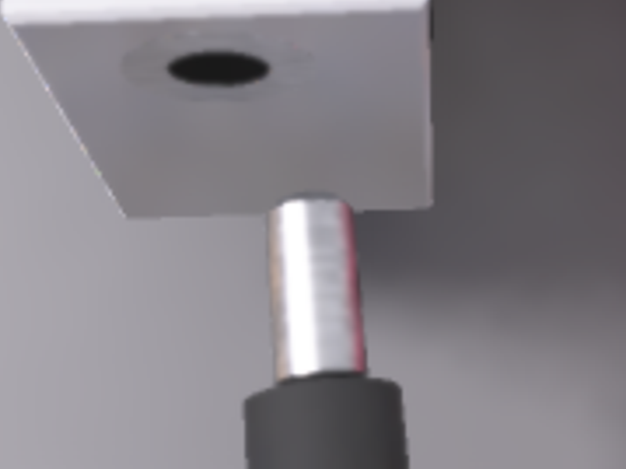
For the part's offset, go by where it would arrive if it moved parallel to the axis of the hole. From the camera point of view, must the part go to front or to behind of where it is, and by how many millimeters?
To front, 10.0 mm
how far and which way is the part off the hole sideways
5.4 mm right
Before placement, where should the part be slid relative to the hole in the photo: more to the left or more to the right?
It should be slid more to the left.
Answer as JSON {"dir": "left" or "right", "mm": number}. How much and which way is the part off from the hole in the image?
{"dir": "right", "mm": 5.4}
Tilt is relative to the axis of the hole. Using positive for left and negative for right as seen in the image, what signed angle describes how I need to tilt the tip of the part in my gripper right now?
-4°
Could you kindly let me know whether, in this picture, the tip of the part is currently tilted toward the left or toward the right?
The tip is tilted toward the left.
